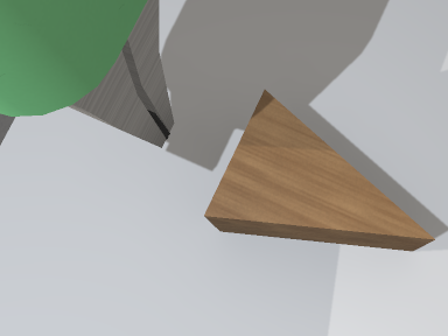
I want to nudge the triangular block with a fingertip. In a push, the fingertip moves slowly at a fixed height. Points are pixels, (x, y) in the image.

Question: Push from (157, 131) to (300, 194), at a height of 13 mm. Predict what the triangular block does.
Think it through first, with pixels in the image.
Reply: In the image, it goes mostly right.
The center of mass is at (300, 192).
The push's line passes through the center of mass.
Pushing right, through the center of mass, slides it with almost no turn.
Answer: It slides along with almost no turn.
